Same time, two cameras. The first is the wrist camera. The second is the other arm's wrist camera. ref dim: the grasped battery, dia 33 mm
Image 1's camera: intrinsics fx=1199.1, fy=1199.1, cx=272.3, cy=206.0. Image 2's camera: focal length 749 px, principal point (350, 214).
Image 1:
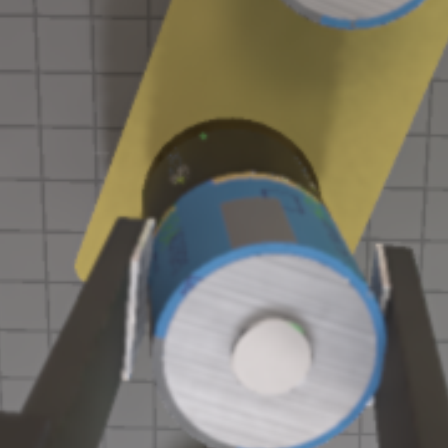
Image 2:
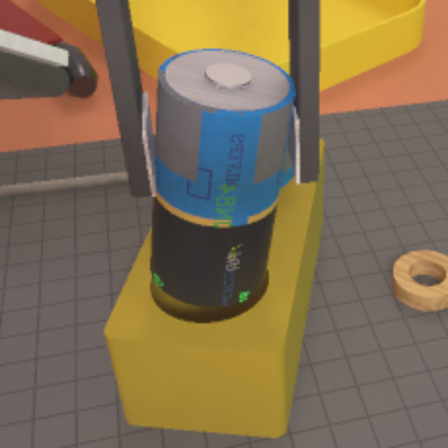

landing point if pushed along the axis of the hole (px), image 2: (210, 280)
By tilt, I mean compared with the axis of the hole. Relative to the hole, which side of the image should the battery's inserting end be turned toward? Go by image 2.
Right
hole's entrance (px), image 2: (210, 280)
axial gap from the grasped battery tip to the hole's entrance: 0.005 m
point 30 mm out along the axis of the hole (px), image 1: (220, 259)
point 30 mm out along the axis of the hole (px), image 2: (201, 198)
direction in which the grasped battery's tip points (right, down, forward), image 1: [-0.13, -0.31, 0.94]
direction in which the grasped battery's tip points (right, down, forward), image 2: [-0.19, 0.79, 0.59]
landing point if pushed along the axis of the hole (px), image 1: (231, 206)
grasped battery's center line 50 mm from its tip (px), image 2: (224, 118)
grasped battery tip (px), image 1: (229, 214)
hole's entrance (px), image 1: (231, 205)
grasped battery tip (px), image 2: (209, 267)
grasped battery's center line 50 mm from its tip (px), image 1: (261, 322)
